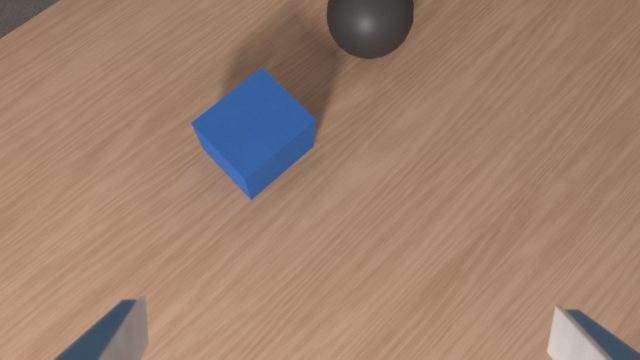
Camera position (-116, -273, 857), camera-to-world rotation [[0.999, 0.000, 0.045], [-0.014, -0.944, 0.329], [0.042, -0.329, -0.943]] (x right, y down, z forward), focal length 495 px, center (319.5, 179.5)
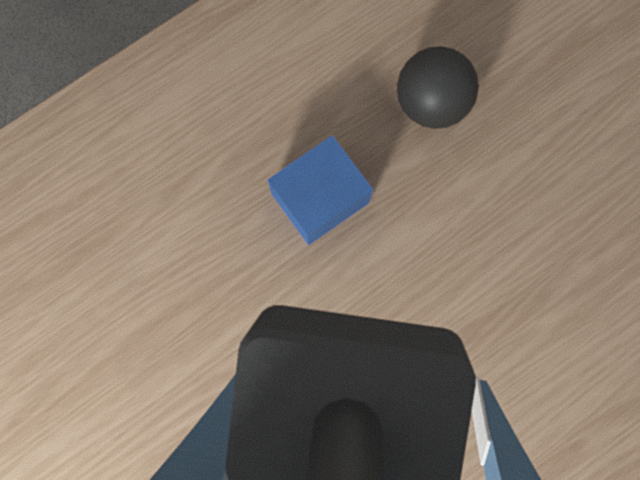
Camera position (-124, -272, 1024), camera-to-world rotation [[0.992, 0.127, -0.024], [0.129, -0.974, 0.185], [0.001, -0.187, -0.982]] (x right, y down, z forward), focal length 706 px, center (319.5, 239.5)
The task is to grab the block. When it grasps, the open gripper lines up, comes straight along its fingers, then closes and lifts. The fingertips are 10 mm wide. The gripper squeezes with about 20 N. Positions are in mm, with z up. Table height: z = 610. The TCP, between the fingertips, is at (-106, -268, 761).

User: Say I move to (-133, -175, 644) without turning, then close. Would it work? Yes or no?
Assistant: No

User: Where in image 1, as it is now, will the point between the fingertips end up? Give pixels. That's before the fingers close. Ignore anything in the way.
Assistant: (262, 133)
